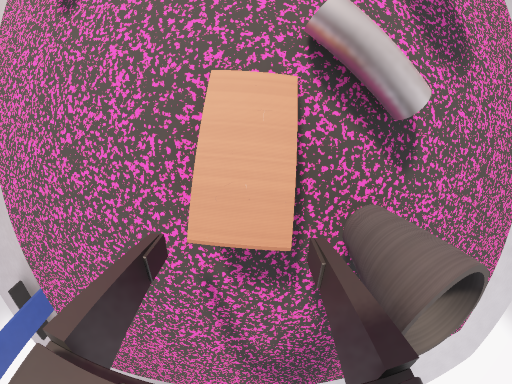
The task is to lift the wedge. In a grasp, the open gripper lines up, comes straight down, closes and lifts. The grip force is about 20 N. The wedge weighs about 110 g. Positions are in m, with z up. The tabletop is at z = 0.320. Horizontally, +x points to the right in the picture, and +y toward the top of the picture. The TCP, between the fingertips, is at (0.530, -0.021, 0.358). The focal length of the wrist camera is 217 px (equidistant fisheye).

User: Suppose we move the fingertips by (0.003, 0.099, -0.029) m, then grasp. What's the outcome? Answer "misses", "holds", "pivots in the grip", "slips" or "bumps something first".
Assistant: misses

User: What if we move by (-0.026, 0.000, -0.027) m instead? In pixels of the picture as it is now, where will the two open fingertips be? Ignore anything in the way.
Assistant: (147, 223) and (260, 228)

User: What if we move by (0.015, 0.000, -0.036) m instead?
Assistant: (205, 219) and (318, 221)

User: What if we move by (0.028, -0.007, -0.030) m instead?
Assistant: (222, 233) and (335, 233)

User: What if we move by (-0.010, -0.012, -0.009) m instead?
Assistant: (160, 252) and (287, 258)

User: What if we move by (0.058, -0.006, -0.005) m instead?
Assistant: (268, 252) and (388, 246)
